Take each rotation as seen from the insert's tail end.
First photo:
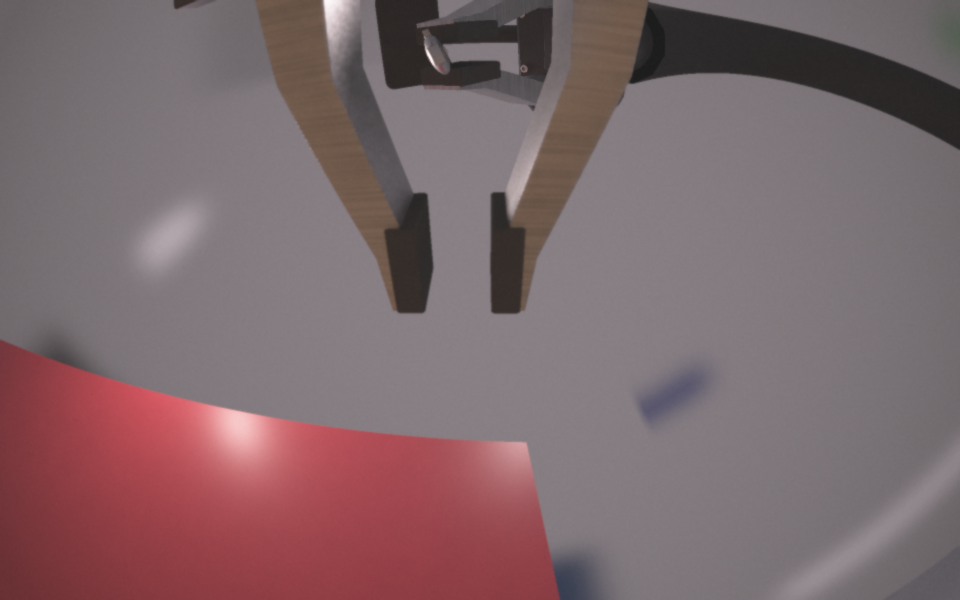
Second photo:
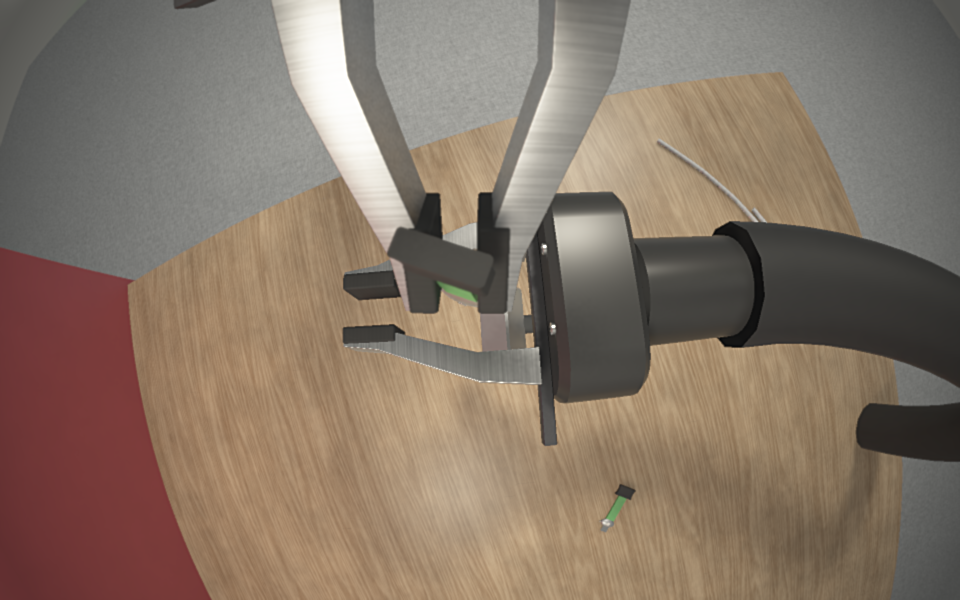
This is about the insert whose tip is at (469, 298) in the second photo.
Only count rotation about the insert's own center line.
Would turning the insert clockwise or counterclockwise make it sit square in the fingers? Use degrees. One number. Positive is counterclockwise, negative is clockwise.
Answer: 20

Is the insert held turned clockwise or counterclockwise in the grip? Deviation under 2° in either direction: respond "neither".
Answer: Clockwise

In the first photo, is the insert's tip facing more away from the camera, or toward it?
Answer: Toward
